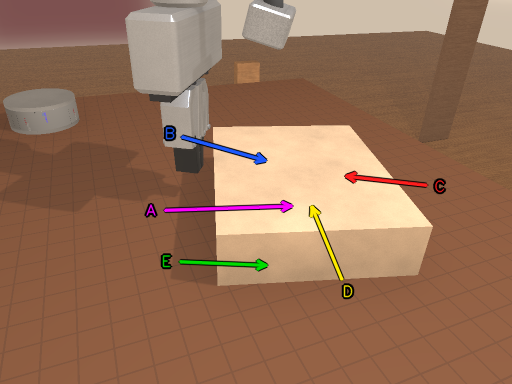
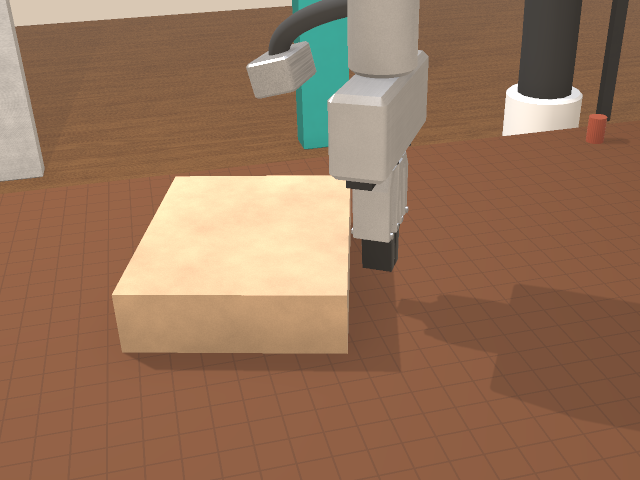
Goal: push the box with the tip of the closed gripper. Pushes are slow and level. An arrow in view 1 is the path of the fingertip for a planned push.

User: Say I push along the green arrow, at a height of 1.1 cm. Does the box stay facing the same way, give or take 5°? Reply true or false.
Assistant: false
